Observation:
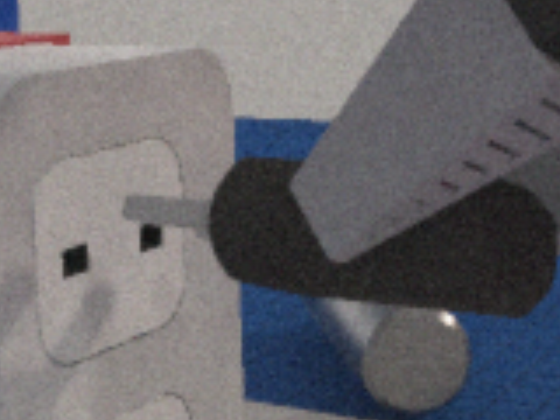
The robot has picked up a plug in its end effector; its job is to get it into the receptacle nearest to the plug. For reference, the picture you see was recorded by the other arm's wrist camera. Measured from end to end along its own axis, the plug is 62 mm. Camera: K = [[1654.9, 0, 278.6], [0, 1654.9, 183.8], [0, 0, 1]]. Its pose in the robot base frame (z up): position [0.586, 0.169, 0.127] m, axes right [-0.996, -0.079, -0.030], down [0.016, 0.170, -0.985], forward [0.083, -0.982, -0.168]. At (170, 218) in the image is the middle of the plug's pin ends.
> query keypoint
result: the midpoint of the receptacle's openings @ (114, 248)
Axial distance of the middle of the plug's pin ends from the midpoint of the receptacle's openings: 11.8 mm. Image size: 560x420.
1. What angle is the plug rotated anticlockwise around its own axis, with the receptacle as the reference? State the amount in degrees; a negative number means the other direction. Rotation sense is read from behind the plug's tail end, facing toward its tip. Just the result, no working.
-19
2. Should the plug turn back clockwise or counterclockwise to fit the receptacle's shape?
counterclockwise
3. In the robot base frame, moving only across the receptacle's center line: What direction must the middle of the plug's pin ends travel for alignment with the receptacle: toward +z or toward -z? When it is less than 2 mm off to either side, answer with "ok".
-z
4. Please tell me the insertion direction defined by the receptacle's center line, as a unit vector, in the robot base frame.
[0.90, -0.44, 0.00]
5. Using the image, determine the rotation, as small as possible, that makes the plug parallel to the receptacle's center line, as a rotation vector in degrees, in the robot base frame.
[0, 0, 0]
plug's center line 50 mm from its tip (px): (442, 241)
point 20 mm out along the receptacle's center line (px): (212, 257)
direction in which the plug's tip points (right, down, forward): [-0.86, -0.06, 0.50]
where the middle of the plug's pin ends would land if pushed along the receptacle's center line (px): (112, 213)
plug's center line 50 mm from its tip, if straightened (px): (442, 241)
